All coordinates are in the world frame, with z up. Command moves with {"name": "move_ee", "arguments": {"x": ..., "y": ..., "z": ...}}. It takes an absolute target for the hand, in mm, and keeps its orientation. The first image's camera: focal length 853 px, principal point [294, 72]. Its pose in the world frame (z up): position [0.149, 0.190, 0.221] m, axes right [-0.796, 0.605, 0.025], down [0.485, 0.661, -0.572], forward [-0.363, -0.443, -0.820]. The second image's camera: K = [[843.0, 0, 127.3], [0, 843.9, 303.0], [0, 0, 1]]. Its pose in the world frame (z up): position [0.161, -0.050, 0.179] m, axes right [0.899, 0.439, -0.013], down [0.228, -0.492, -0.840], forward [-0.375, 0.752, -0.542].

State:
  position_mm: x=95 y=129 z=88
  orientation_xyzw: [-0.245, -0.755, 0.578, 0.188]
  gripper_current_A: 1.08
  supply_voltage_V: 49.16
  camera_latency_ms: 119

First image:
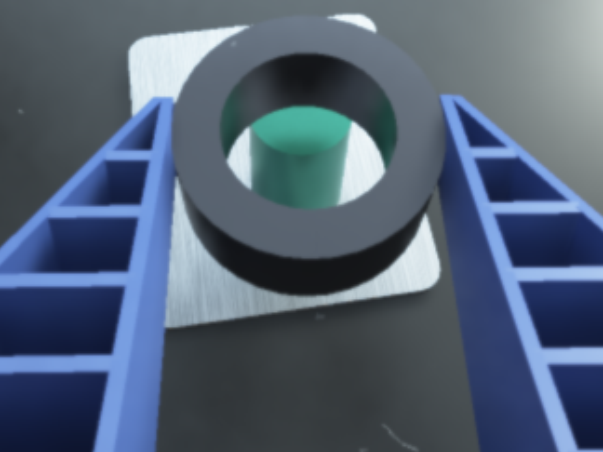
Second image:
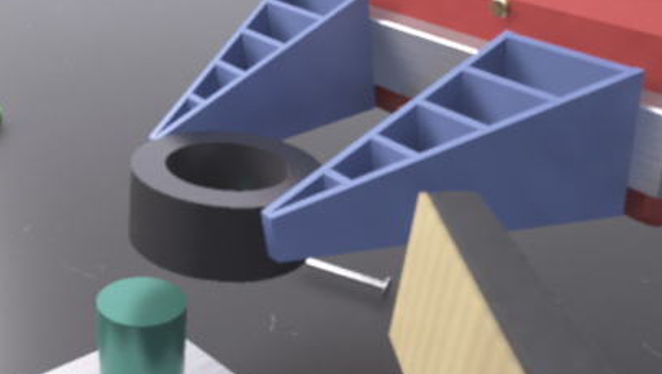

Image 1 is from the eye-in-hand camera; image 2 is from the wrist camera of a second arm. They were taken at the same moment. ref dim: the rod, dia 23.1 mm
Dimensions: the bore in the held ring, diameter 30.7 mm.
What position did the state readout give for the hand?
x=95 y=129 z=88
